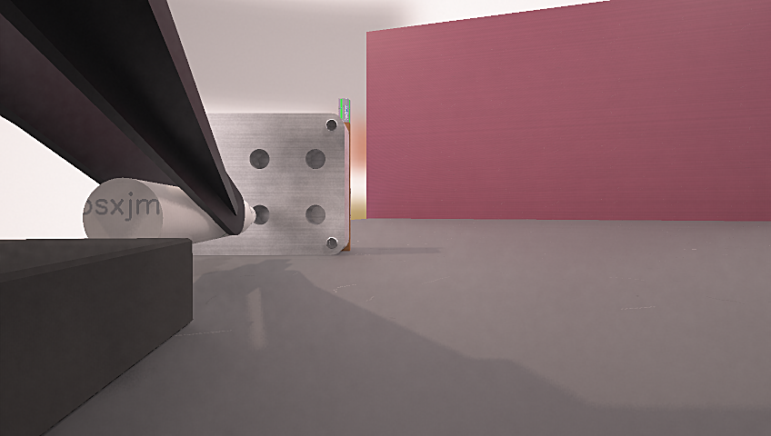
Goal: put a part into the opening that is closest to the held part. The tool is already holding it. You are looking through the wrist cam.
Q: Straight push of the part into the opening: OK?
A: Yes. It's lined up and straight, so slide it straight in.
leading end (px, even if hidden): (246, 215)
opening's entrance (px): (259, 214)
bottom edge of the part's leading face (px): (246, 225)
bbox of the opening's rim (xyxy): [249, 205, 269, 224]
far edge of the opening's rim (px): (249, 215)
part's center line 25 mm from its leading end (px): (220, 216)
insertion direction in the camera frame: [0.00, -0.01, 1.00]
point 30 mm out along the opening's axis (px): (234, 216)
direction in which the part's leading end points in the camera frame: [0.00, 0.00, 1.00]
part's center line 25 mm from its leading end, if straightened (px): (220, 216)
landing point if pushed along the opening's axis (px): (259, 214)
